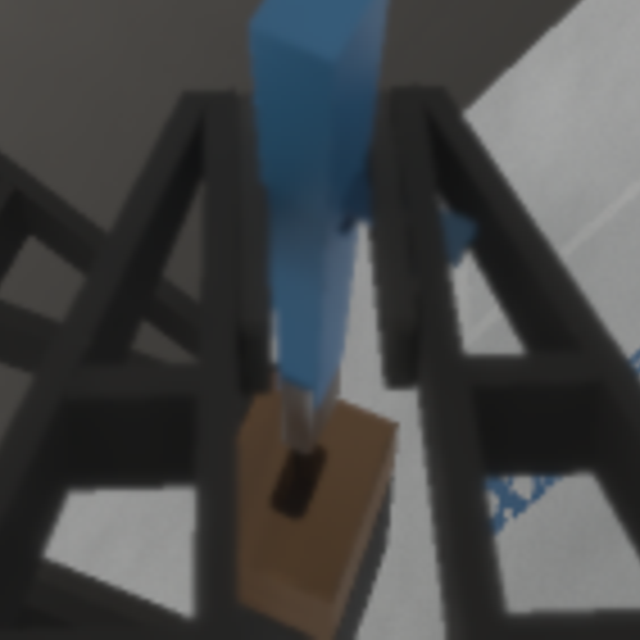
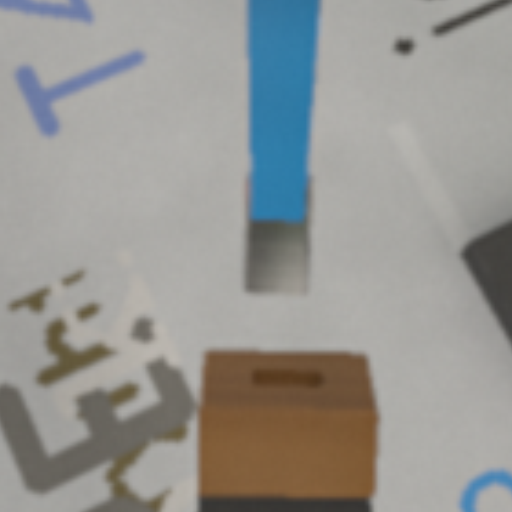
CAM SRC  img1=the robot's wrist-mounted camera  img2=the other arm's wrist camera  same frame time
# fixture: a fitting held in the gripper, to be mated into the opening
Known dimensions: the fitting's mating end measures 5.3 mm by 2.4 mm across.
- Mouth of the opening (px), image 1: (299, 478)
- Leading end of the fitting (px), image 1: (310, 418)
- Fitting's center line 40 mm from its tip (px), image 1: (319, 91)
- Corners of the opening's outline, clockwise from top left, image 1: (295, 434), (330, 449), (302, 523), (266, 507)
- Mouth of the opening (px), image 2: (287, 378)
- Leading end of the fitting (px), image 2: (276, 289)
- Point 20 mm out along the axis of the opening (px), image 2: (295, 142)
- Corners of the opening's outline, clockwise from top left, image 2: (251, 369), (322, 370), (323, 387), (251, 385)
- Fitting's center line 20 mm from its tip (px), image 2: (283, 46)
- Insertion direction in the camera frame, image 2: [-0.03, 0.97, 0.24]
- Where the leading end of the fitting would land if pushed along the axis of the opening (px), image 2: (273, 375)
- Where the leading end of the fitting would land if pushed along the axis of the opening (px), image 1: (309, 466)
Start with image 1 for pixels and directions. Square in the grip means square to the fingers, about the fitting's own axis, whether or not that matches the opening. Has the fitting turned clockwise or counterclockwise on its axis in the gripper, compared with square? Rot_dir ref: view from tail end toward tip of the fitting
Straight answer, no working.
Clockwise
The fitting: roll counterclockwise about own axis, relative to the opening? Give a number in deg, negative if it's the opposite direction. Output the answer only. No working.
-5
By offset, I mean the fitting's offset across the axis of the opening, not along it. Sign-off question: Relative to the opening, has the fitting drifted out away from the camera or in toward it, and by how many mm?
Out away from the camera, 0.9 mm
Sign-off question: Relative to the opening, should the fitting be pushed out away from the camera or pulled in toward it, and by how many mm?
In toward the camera, 0.9 mm
